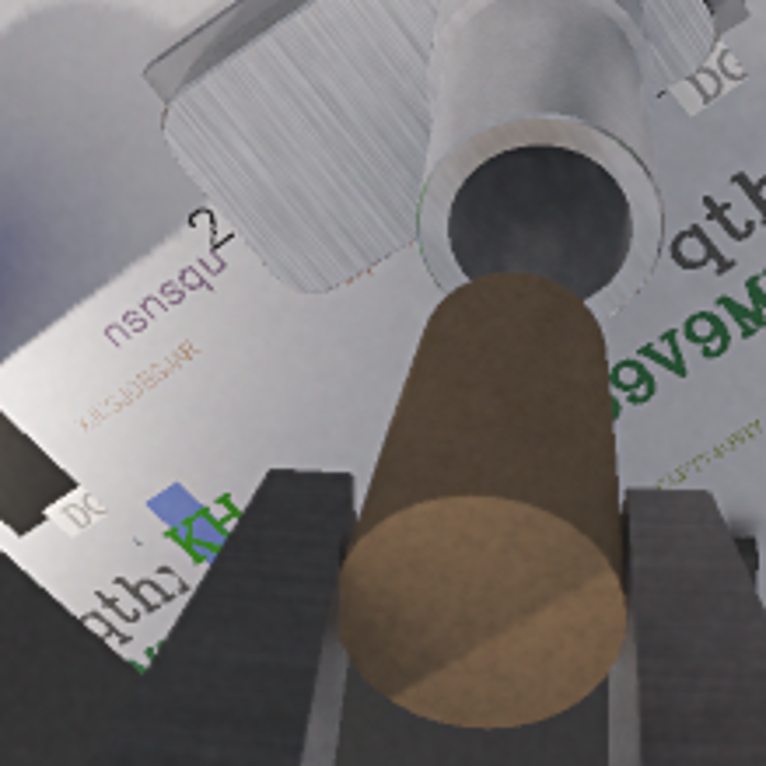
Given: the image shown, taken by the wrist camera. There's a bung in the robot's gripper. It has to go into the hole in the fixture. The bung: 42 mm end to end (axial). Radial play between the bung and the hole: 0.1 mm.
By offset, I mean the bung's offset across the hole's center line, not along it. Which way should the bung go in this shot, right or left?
It should go right.
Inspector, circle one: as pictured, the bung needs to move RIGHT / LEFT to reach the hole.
Right
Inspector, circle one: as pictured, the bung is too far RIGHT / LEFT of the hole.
Left
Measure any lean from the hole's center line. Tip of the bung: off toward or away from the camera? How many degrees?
Away, 4.9°
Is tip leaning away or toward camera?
away
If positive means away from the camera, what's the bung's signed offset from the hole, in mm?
+3 mm
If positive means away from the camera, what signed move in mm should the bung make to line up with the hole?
-3 mm
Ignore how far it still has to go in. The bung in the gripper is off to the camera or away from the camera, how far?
Away from the camera, 3 mm.
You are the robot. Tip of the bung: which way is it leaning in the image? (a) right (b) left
a
